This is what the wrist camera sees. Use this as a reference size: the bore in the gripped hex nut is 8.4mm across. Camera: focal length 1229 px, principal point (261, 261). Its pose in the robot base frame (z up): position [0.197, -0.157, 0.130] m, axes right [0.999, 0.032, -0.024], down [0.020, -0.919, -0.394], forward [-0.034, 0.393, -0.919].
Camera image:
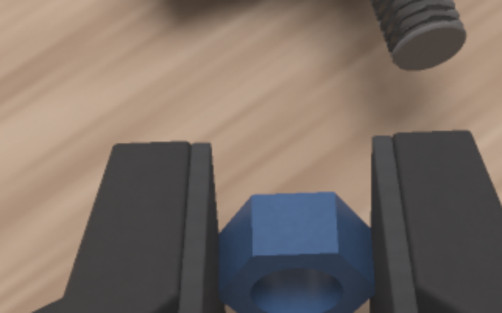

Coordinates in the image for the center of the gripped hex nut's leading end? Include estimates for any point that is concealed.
(294, 231)

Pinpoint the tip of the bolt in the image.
(430, 49)

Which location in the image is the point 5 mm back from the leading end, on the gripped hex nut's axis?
(296, 276)

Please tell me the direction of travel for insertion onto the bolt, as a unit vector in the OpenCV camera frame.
[-0.26, -0.88, 0.39]

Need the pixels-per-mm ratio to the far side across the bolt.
5.1

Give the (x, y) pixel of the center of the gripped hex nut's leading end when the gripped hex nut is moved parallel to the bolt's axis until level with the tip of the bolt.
(252, 98)

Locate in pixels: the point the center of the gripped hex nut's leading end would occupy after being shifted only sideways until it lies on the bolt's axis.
(480, 179)

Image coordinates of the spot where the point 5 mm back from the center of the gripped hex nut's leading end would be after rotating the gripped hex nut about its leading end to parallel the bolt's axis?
(309, 279)

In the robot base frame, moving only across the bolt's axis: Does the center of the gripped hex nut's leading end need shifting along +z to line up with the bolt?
Yes

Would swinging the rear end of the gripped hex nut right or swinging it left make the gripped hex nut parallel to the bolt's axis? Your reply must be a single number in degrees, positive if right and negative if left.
12

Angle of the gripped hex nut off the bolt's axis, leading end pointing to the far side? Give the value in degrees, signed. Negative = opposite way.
13

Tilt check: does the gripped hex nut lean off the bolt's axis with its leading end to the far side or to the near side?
Far side

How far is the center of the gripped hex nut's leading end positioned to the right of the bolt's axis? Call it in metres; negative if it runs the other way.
-0.018

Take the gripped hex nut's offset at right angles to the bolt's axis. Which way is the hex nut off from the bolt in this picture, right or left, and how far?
Left, 18 mm

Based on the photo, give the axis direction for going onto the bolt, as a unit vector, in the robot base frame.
[-0.29, 0.96, 0.00]

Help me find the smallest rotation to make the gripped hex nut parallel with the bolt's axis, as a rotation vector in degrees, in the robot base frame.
[10, 3, 14]
